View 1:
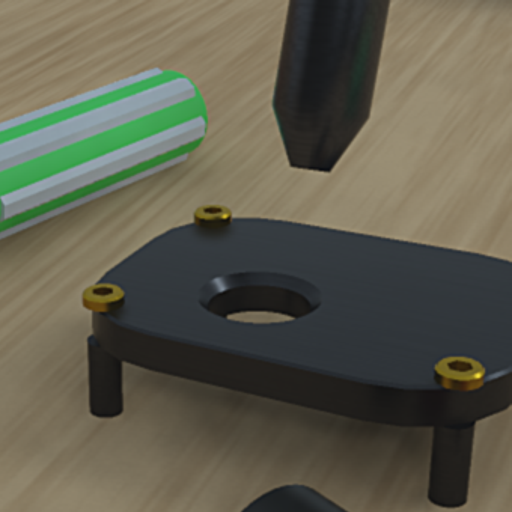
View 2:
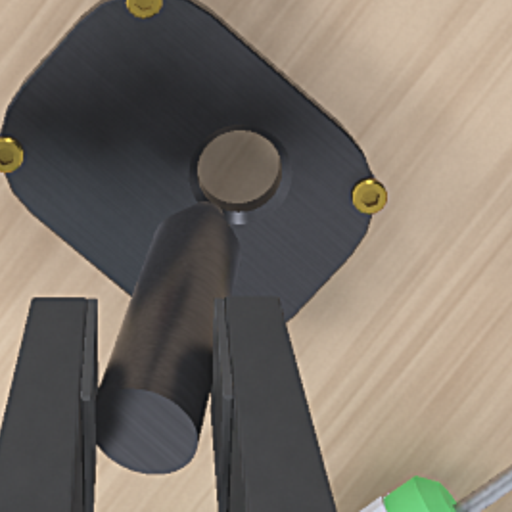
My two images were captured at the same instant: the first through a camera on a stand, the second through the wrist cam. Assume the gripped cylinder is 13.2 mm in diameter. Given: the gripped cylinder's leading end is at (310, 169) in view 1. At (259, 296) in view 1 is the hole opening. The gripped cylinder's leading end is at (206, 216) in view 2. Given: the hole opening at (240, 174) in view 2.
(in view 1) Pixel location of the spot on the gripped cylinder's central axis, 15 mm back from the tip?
(329, 58)

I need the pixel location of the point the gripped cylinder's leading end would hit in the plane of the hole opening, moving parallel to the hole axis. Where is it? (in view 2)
(200, 175)

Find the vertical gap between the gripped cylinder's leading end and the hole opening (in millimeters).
18 mm

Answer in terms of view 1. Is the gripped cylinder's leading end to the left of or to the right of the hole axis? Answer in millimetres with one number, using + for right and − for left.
6

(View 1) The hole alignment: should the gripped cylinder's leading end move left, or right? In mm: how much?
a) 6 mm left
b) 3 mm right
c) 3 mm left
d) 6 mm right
a

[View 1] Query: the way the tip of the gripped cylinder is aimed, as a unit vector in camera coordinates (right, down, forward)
[-0.14, 0.98, 0.17]

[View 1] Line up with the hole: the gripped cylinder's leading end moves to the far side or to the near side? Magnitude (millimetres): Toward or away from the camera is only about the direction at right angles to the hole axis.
Near side, 2 mm

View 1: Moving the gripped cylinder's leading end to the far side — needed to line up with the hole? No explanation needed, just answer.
No

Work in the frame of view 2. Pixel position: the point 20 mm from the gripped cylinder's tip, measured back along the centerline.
(179, 306)

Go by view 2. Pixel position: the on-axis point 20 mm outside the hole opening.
(252, 220)

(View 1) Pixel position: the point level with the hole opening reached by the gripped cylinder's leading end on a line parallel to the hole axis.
(305, 290)

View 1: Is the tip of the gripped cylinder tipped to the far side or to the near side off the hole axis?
Near side

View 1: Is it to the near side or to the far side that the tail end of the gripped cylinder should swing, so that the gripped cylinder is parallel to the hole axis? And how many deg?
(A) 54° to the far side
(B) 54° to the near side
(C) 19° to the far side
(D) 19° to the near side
D

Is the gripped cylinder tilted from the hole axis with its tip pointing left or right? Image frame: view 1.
Left

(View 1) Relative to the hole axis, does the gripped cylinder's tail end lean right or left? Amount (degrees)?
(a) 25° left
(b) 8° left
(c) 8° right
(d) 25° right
c
